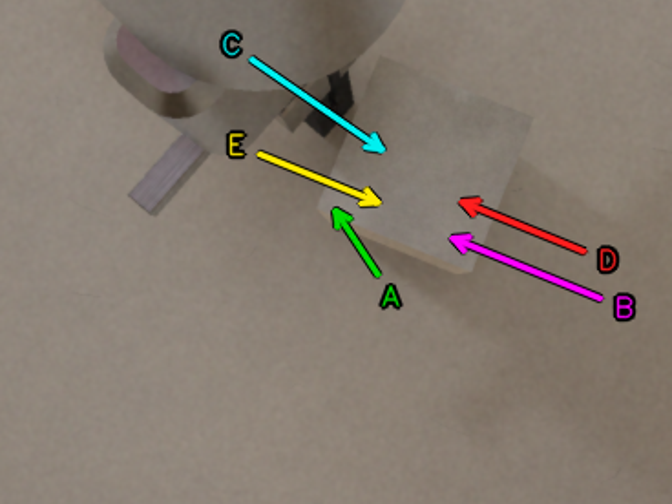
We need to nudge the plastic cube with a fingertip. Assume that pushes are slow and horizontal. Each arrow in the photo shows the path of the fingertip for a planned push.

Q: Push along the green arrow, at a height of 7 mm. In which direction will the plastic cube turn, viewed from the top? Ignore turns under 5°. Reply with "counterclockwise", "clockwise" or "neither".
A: clockwise
